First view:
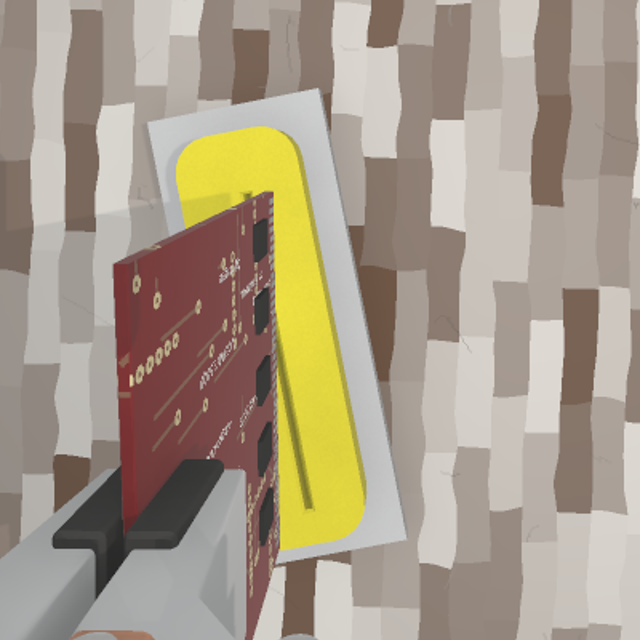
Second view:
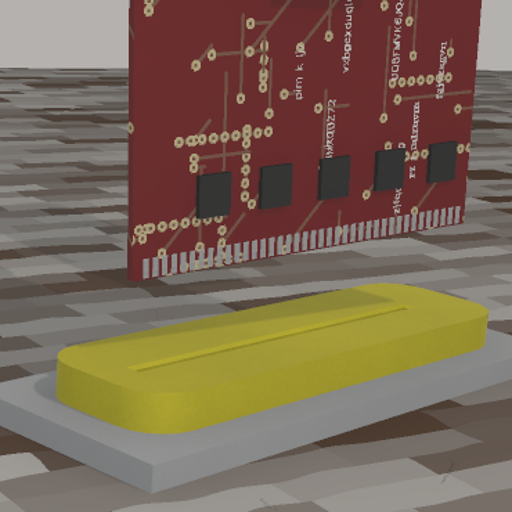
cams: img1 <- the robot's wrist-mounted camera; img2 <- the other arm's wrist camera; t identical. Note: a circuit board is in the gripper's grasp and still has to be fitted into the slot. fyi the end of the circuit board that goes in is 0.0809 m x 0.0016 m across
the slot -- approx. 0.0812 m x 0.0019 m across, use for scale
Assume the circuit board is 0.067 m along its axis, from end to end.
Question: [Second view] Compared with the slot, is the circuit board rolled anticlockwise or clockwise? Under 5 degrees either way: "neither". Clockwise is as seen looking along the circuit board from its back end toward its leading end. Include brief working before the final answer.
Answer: Across its leading end, its midline runs from (138, 280) to (454, 224)
Matched to the slot, that would run from (164, 290) to (427, 216)
So it's rolled about 11° clockwise
So: clockwise

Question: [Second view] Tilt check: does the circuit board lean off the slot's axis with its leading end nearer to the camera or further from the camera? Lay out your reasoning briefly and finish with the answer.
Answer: If it were straight, the circuit board would be seen about 78° from end-on
It's seen about 74° from end-on
Its back end leans 78 - 74 = 4° nearer to the camera, so its leading end points further from the camera
So: further

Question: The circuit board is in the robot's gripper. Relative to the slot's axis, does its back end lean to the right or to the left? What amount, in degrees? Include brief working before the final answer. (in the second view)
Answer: Leading end at (308, 250)
30 mm back along its center line: (315, 93)
If it were straight, that would be at (323, 93)
The difference has a component of 7.3 px to the left
At about 5.4 px/mm, that's 7.3 / 5.4 = 1.4 mm
Its back end leans asin(1.4 / 30) = 3° that way, so its leading end points to the right
So: 3 degrees left

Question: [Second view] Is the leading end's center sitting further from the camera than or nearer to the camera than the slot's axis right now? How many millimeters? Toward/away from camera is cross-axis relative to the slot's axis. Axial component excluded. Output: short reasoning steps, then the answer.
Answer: The second view: leading end at (308, 250), slot at (284, 334)
The first view: leading end at (273, 372), slot at (277, 352)
Let g be the gap along the axis, d the offset away from the second view's camera, and s the offset to the right in the second view
s ≈ 3.0 mm
In the second view it looks 16.5 mm out along the axis: 0.96 g + 0.27 d = 16.5
In the first view it looks 1.9 mm across the axis (right is positive): -1.0 d + 0.06 s = 1.9
Solving: g = 17.7 mm, d = -1.7 mm
So: 1.7 mm nearer
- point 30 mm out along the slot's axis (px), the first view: (242, 399)
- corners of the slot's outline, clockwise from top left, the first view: (243, 200), (251, 198), (310, 503), (303, 505)
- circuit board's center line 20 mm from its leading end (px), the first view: (249, 417)
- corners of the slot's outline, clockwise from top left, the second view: (137, 366), (399, 305), (407, 307), (145, 369)
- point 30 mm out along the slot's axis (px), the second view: (298, 183)
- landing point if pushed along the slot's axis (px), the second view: (299, 338)
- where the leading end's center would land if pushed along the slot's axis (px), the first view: (290, 347)
